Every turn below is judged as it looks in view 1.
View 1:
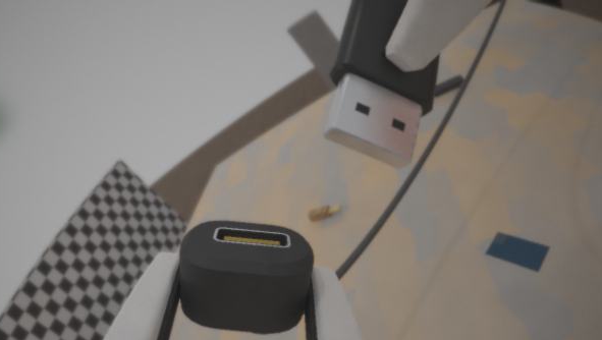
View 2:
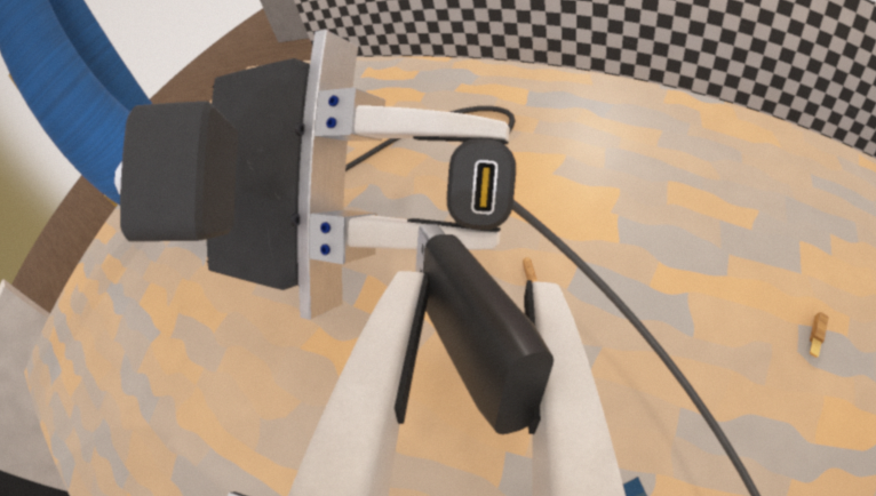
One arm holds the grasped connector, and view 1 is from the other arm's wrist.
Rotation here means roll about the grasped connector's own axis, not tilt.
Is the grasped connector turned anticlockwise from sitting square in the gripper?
yes
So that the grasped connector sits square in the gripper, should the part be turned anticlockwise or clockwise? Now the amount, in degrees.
clockwise, 4 deg
